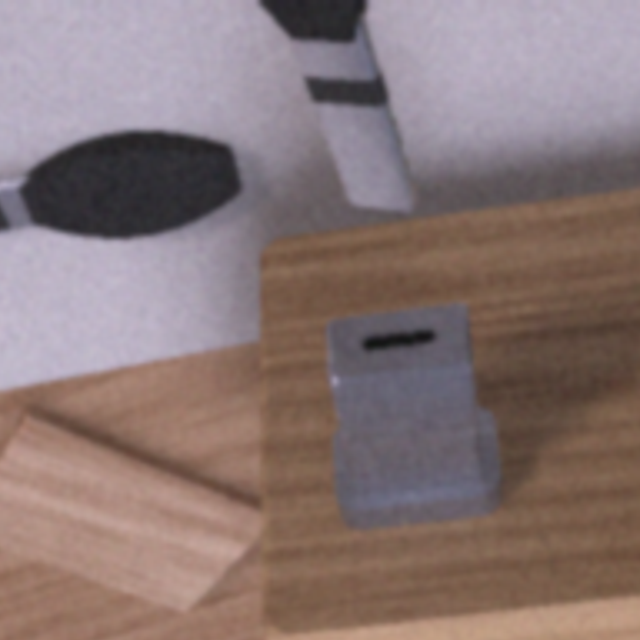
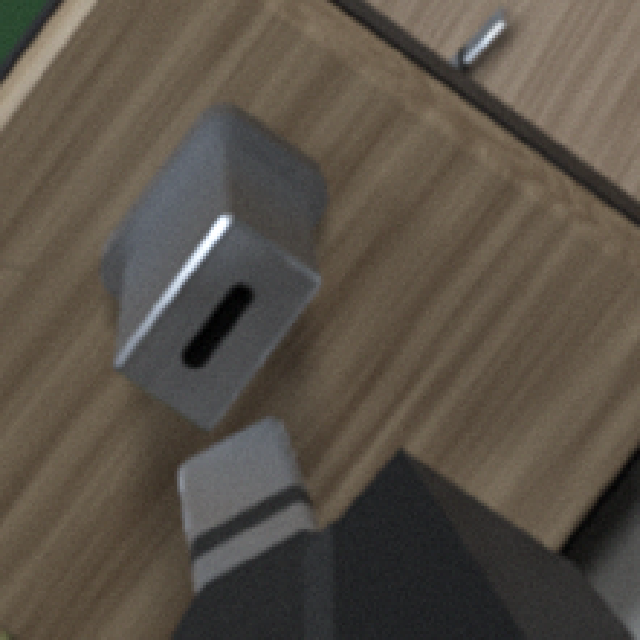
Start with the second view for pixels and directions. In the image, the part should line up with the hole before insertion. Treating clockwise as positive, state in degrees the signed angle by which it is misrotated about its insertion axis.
+28.6°
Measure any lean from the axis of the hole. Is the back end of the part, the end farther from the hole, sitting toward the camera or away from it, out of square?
Toward the camera
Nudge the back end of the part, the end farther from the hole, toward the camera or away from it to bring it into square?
Away from it
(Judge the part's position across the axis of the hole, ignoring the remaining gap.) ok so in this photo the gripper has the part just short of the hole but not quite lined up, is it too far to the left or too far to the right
too far to the right
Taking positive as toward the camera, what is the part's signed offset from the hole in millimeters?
-1.1 mm
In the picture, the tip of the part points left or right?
left
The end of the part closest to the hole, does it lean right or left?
It leans left.
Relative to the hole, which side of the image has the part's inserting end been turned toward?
Left
